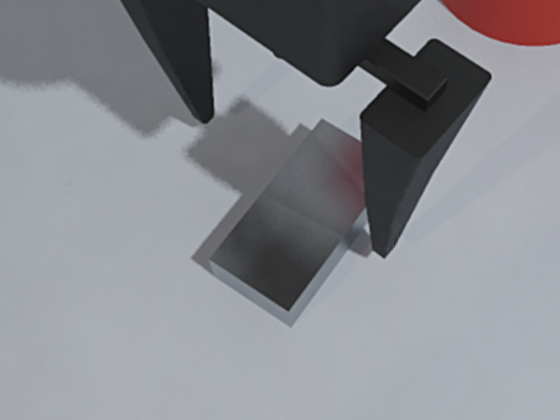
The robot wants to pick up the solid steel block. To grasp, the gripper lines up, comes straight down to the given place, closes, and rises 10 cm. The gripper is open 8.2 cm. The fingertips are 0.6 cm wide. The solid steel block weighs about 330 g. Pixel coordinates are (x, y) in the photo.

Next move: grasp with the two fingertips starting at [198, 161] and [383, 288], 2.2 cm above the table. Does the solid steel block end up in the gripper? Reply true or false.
false
